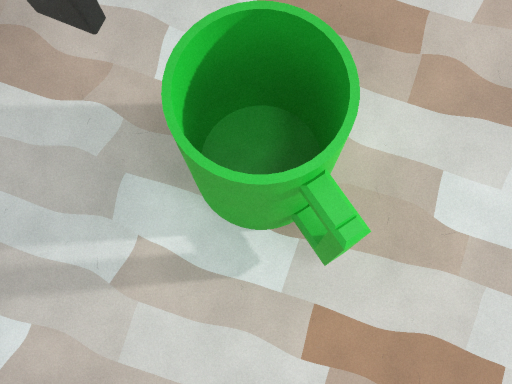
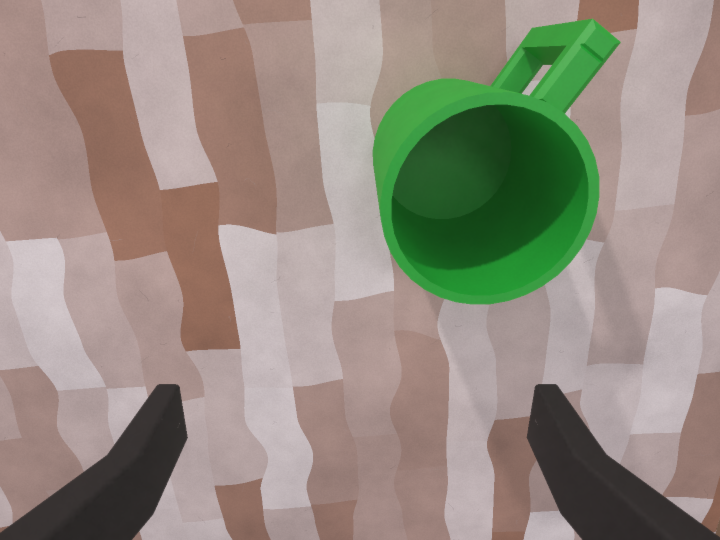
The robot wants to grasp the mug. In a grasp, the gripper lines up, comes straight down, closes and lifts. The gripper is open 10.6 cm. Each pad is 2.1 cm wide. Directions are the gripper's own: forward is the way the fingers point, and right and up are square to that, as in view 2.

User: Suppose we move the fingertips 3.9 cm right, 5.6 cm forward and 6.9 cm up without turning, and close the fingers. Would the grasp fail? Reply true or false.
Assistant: false

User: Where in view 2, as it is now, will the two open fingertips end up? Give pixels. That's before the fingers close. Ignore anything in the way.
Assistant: (316, 150) and (615, 151)

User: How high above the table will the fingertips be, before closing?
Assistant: 7.0 cm

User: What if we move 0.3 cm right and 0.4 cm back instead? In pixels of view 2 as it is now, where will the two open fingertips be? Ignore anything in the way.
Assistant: (191, 421) and (546, 421)

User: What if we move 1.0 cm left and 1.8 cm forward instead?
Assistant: (172, 377) and (485, 377)

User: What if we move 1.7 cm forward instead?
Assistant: (199, 380) and (514, 380)

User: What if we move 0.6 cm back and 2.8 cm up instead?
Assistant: (163, 343) and (550, 343)

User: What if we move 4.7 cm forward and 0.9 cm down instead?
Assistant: (223, 354) and (491, 354)

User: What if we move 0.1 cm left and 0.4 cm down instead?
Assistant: (182, 422) and (526, 421)

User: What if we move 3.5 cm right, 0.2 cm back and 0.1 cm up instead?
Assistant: (298, 413) and (649, 413)

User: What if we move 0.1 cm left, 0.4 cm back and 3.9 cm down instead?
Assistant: (191, 517) and (515, 516)
